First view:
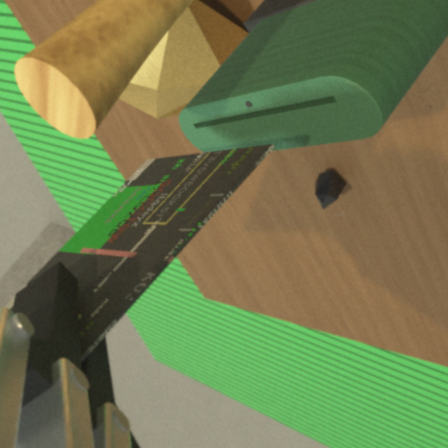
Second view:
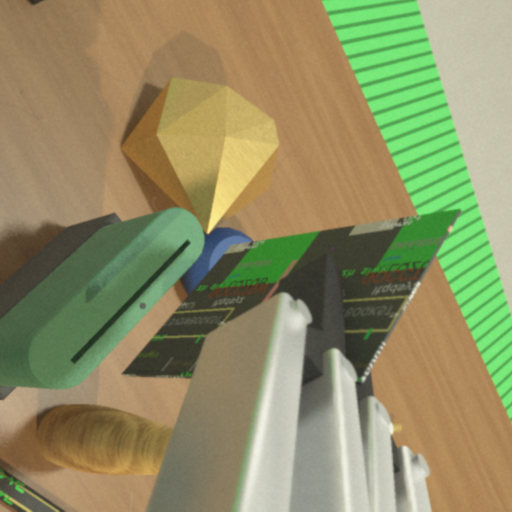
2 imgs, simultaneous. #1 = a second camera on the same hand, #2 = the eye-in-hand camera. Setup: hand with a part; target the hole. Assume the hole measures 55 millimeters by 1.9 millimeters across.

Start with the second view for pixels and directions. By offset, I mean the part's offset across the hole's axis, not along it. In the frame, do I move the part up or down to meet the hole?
up

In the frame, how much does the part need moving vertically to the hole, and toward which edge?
4.0 mm, toward the top edge

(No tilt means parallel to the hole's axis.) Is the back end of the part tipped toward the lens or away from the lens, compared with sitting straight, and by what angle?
Away from the lens, 3°

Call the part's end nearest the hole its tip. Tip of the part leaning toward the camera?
Yes

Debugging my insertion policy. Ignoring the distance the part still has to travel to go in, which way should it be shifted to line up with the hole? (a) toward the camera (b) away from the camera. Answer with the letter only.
a
